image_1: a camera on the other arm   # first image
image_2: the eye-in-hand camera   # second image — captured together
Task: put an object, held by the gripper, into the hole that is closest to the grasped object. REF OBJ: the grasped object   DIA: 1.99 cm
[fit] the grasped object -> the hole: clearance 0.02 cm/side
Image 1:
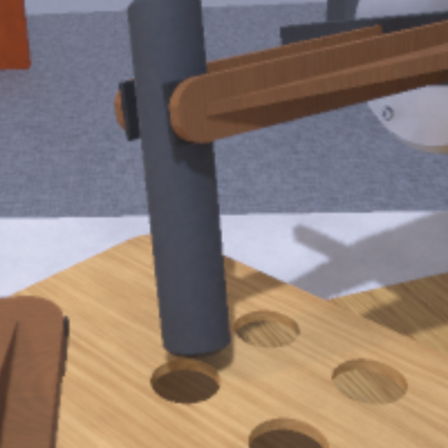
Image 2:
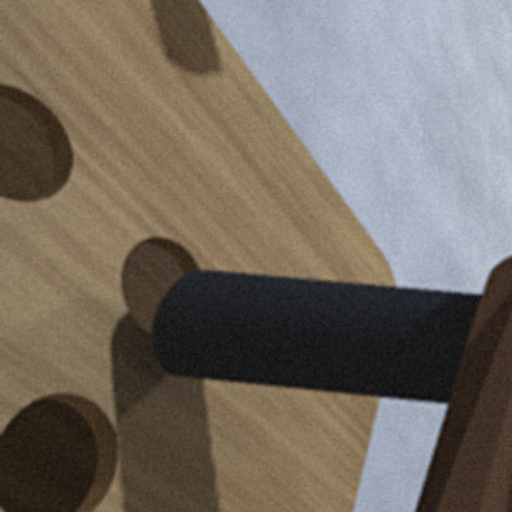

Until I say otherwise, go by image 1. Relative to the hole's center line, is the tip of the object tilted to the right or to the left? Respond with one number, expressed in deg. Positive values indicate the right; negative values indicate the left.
5

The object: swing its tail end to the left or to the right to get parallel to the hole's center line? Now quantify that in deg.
right, 5°

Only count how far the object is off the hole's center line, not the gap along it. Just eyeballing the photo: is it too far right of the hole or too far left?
It's too far right.

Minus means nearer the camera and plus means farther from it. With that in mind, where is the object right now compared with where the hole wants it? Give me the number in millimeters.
+8 mm

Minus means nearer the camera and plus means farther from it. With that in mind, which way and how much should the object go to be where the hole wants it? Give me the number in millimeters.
-8 mm

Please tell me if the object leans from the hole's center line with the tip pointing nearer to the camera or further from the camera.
nearer

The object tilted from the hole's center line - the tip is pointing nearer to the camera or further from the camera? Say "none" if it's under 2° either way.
nearer
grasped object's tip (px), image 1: (197, 349)
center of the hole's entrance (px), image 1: (185, 380)
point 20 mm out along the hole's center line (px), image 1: (185, 323)
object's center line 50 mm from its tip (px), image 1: (180, 178)
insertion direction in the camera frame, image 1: [0.06, 0.86, 0.51]
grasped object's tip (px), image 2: (182, 321)
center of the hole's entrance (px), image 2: (166, 286)
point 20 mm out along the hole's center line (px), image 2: (256, 261)
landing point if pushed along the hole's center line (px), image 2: (158, 328)
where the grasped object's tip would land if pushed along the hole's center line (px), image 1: (197, 364)

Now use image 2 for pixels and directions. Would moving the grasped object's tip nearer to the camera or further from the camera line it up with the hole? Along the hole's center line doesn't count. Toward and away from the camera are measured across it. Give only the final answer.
further
